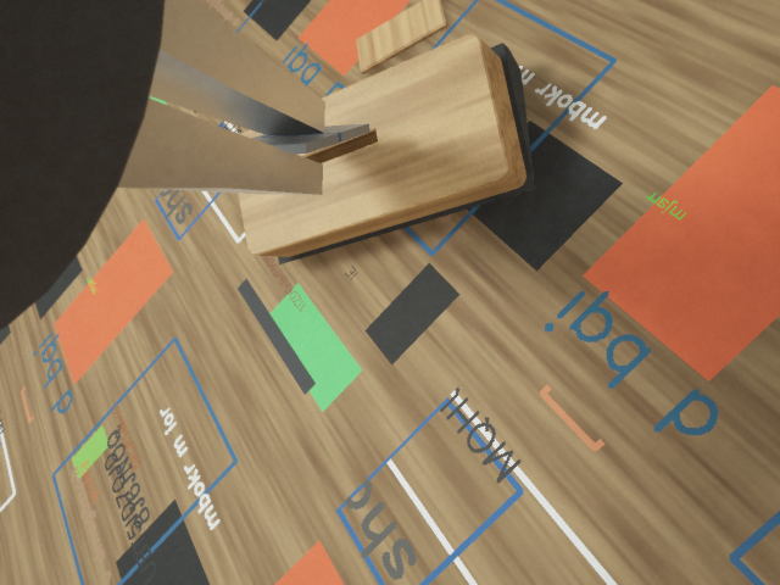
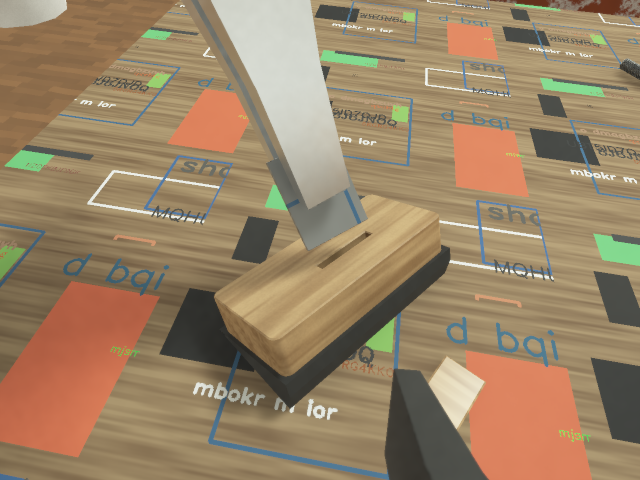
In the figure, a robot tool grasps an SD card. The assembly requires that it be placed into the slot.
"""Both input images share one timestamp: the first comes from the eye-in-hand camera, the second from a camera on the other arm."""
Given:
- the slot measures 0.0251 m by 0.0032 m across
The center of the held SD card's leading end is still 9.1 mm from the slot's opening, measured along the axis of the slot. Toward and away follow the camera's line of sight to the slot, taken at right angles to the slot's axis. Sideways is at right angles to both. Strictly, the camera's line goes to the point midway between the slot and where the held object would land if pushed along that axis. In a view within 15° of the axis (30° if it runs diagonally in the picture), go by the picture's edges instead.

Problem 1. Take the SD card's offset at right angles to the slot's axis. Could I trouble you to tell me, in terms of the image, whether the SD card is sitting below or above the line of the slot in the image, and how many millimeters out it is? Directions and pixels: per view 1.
Above, 4.2 mm

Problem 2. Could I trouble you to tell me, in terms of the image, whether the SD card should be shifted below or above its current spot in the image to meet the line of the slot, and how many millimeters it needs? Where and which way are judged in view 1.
Below, 4.2 mm

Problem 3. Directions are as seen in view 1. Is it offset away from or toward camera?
Toward

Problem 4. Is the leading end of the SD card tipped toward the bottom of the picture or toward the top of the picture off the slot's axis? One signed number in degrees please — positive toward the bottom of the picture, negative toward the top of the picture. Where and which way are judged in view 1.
-17

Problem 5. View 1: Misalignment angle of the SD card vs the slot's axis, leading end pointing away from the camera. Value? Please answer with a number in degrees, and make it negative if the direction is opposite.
11

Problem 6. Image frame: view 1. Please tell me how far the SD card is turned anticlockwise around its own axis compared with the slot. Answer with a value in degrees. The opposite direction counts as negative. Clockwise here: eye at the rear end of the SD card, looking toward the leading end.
-16
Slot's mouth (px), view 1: (336, 150)
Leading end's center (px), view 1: (327, 130)
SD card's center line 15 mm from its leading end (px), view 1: (298, 138)
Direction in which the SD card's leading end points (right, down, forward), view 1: [0.38, -0.36, 0.85]
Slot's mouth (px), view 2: (344, 248)
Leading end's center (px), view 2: (337, 234)
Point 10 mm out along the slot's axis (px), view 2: (339, 225)
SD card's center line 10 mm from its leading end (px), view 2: (326, 208)
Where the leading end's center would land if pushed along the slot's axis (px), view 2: (342, 256)
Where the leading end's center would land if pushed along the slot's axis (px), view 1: (346, 137)
